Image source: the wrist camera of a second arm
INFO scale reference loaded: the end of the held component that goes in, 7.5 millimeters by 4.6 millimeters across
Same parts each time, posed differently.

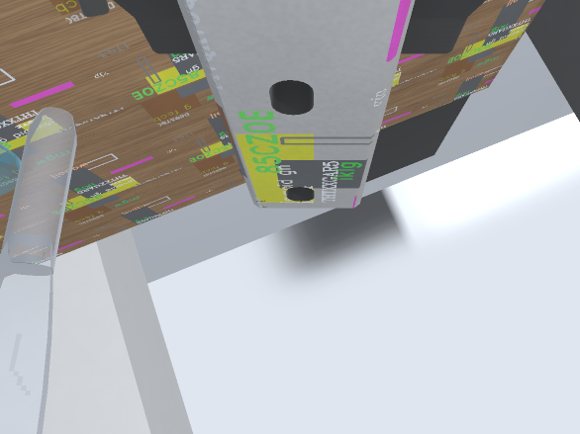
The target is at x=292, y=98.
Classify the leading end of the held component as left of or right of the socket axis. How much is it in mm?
left, 26.4 mm
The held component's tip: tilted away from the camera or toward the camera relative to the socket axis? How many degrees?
0°
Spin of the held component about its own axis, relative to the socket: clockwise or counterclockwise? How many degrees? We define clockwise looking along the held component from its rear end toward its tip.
clockwise, 25°
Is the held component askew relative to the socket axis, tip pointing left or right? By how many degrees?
0°
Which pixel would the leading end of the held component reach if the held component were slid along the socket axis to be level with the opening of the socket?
x=66, y=74
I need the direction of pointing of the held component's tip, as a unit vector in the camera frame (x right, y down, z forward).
[0.00, -0.94, 0.33]
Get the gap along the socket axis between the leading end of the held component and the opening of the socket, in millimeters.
5.7 mm

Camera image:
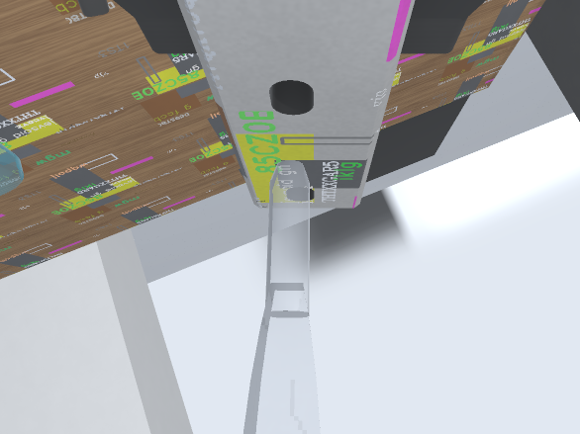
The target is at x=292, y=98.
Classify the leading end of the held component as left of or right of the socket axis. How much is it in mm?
0.0 mm
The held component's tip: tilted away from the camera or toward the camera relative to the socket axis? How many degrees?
0°
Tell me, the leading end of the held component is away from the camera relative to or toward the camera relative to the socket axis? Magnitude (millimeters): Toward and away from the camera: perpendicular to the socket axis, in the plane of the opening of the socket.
0.0 mm
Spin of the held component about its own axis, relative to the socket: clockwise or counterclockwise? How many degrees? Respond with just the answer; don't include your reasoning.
0°
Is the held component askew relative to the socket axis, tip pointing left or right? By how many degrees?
0°
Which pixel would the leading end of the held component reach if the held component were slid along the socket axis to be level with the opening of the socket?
x=292, y=98
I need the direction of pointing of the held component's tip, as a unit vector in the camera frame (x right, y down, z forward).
[0.00, -0.94, 0.34]
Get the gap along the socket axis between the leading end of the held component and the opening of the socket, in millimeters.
9.6 mm

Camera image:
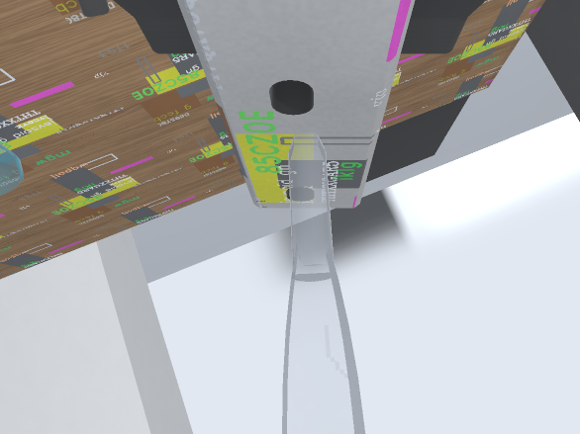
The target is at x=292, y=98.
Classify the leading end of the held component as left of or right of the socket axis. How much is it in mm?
right, 1.9 mm
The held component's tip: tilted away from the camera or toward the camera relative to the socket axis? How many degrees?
away, 4°
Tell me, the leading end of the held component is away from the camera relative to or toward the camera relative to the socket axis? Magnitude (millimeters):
away, 1.9 mm
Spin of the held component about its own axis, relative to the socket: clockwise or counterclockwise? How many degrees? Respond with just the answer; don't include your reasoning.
clockwise, 1°
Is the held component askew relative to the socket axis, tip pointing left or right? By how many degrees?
left, 3°
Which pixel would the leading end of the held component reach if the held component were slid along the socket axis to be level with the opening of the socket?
x=306, y=106
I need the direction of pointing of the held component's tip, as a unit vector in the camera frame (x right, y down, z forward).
[-0.06, -0.91, 0.40]
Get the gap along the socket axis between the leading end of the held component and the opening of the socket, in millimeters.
5.1 mm

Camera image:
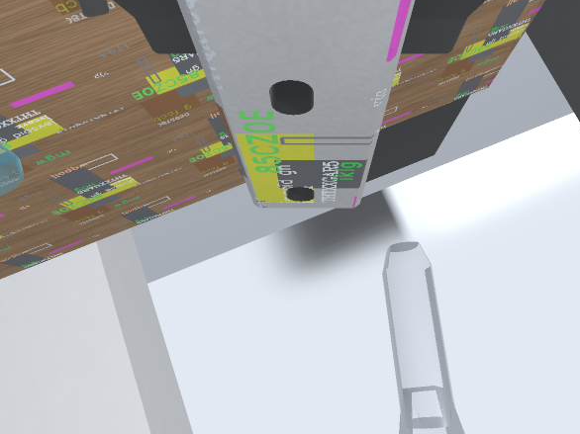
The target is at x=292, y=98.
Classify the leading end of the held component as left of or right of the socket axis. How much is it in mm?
right, 12.4 mm
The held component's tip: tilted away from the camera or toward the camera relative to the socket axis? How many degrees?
toward, 2°
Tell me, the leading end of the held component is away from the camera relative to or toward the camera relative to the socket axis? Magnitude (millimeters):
toward, 2.6 mm
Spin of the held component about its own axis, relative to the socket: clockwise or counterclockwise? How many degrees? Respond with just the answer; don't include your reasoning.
0°
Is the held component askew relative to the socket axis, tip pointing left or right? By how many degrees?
left, 5°
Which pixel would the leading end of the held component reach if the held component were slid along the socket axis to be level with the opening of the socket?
x=392, y=84
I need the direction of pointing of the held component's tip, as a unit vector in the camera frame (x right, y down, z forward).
[-0.09, -0.95, 0.31]
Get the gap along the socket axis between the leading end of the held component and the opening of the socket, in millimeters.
20.0 mm

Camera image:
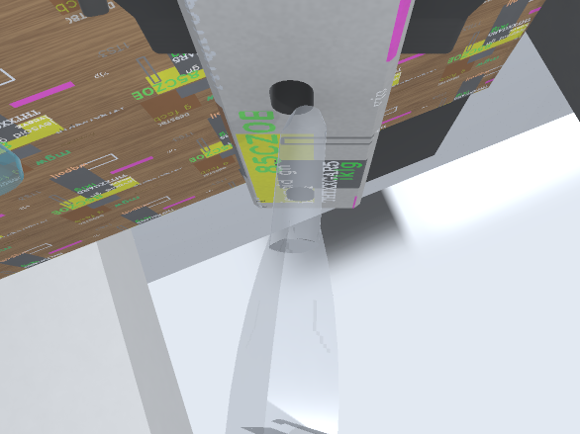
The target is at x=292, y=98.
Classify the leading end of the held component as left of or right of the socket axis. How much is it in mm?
right, 1.6 mm
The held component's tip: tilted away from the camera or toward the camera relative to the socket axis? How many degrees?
0°
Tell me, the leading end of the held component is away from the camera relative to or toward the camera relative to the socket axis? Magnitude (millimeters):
away, 0.8 mm
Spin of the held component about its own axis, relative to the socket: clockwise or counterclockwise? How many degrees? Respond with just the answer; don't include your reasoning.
clockwise, 26°
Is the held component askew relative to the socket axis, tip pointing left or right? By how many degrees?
right, 4°
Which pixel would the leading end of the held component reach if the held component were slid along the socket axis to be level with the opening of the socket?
x=304, y=102
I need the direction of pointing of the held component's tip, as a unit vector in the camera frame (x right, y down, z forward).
[0.07, -0.94, 0.34]
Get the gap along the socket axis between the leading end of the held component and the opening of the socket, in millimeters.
1.9 mm

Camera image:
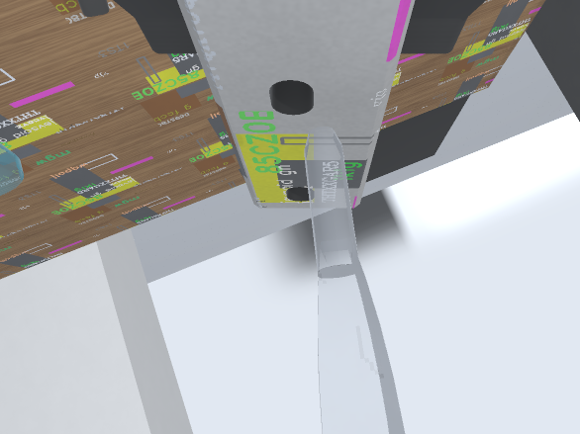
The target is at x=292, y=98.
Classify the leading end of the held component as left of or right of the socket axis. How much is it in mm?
right, 3.7 mm
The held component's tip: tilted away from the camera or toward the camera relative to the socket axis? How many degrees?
away, 1°
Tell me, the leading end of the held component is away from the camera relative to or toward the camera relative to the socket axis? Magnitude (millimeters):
away, 0.6 mm
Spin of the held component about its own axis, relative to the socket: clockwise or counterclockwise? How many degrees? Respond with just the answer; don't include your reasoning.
0°
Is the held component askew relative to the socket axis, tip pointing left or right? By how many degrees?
left, 6°
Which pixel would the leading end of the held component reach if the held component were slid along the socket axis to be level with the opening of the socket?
x=320, y=101
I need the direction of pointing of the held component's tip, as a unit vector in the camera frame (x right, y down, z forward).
[-0.11, -0.93, 0.34]
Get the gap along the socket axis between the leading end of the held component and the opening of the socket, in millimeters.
4.9 mm

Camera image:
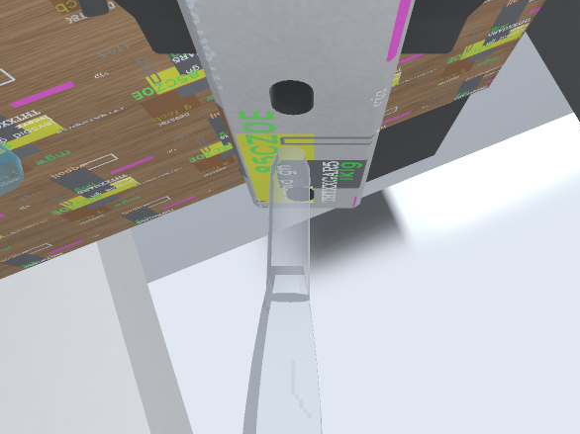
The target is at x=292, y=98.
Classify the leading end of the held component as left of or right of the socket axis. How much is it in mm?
0.0 mm
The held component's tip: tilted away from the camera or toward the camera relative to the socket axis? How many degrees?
0°
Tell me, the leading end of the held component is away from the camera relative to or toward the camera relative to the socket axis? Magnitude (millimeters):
0.0 mm
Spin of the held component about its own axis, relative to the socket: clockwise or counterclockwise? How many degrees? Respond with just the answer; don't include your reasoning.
0°
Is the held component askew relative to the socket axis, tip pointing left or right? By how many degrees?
0°
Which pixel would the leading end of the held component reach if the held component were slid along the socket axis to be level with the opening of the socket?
x=292, y=98
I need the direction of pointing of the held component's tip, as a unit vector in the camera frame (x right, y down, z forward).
[0.00, -0.94, 0.33]
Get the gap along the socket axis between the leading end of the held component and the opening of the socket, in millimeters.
7.8 mm

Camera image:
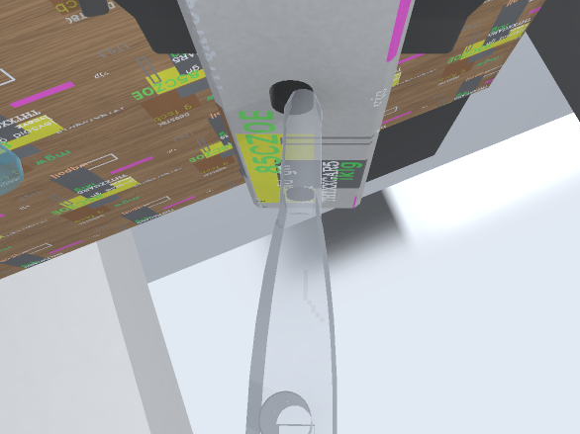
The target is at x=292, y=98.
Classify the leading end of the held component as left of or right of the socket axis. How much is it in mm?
right, 1.5 mm
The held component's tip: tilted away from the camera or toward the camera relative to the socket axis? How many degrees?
away, 7°
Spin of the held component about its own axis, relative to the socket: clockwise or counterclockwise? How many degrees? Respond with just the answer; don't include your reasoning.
0°
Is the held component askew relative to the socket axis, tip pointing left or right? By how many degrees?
right, 1°
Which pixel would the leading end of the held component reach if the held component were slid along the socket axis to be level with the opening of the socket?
x=303, y=98
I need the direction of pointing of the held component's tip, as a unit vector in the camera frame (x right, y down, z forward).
[0.01, -0.89, 0.45]
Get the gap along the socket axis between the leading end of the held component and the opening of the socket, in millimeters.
0.5 mm
